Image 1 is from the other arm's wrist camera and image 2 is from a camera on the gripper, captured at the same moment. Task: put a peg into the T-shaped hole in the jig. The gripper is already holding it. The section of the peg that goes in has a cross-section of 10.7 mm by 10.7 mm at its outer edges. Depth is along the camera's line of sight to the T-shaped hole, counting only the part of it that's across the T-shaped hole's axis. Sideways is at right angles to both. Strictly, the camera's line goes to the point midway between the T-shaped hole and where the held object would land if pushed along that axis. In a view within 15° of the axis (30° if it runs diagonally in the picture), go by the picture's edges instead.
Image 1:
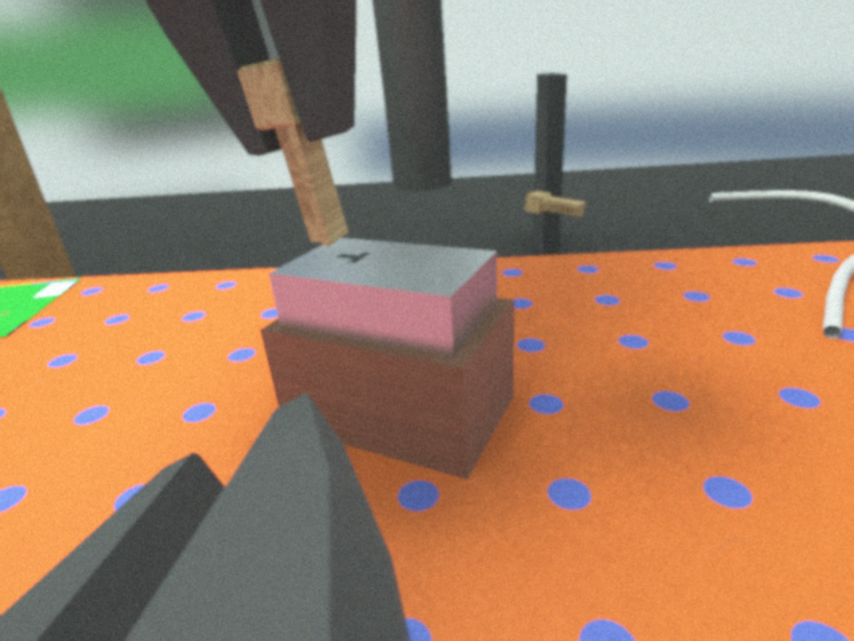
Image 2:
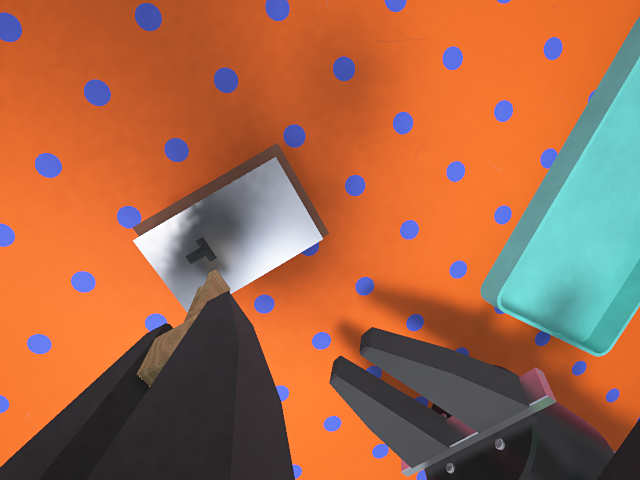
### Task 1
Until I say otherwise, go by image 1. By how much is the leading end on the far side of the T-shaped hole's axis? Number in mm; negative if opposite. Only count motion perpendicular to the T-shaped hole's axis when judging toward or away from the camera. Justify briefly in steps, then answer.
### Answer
Image 1: leading end at (326, 239), T-shaped hole at (350, 256)
Image 2: leading end at (212, 285), T-shaped hole at (199, 254)
Let g be the gap along the axis, d the offset away from image 1's camera, and s the offset to the right in image 1
s ≈ -7.4 mm
In image 1 it looks 6.8 mm out along the axis: 0.95 g + 0.32 d + 0.01 s = 6.8
In image 2 it looks 11.3 mm across the axis (right is positive): -0.98 d - 0.21 s = 11.3
Solving: g = 10.6 mm, d = -9.9 mm
Final answer: -9.9

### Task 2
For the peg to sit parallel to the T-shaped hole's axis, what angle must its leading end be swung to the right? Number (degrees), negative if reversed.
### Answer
-7

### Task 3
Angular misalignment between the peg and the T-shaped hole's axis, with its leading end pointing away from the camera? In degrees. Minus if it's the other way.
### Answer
1
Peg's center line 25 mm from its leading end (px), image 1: (304, 165)
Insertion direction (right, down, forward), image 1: [0.07, 0.89, 0.44]
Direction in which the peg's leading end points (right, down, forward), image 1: [0.19, 0.86, 0.47]
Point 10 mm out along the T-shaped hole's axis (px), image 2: (194, 260)
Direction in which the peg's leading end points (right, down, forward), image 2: [-0.12, -0.34, 0.93]
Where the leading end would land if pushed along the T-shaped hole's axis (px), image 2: (215, 277)
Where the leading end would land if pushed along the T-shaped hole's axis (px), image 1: (331, 268)
